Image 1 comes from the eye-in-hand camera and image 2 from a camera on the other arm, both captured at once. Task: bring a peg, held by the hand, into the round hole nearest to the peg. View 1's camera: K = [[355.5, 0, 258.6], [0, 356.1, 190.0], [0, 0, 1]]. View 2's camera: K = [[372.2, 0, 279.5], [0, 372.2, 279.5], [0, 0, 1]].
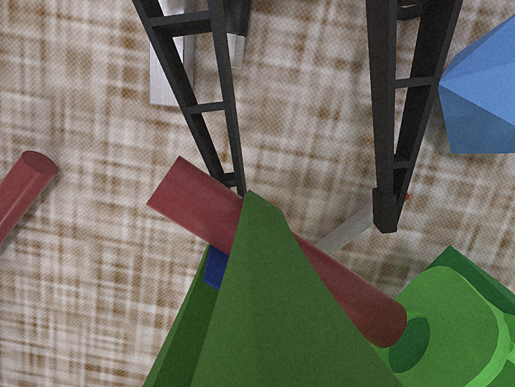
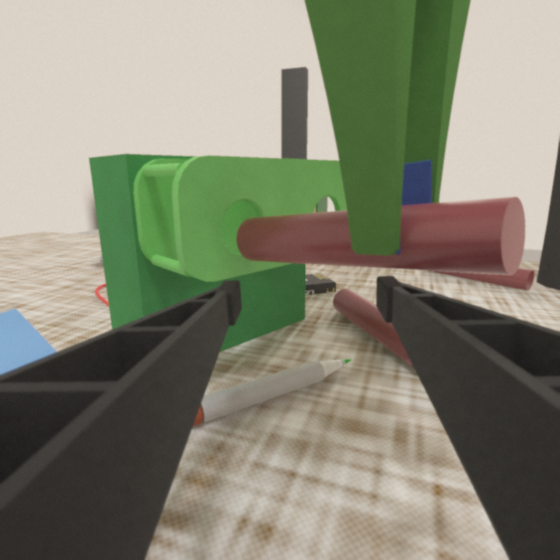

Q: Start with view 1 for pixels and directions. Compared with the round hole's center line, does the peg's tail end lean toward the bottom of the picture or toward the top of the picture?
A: down
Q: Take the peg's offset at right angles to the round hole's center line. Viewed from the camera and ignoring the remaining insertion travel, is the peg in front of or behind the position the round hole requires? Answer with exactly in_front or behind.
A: behind
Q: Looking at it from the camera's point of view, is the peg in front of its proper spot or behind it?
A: behind
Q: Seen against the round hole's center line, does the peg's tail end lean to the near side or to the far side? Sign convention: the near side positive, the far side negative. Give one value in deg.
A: 6.9
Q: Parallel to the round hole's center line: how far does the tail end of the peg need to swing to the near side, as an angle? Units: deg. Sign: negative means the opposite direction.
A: -6.9
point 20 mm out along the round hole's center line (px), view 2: (275, 232)
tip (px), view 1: (386, 323)
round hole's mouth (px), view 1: (402, 340)
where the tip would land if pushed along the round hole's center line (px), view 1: (398, 332)
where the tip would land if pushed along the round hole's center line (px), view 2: (245, 237)
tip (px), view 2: (253, 239)
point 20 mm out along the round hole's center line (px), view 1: (361, 311)
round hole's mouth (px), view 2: (244, 227)
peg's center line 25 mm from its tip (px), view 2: (294, 238)
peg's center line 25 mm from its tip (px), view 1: (338, 292)
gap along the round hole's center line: 6 mm
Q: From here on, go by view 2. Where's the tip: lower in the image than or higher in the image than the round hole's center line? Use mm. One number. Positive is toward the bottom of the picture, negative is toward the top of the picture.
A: 4
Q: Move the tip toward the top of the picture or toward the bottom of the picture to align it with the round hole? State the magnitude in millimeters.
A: 4 mm up
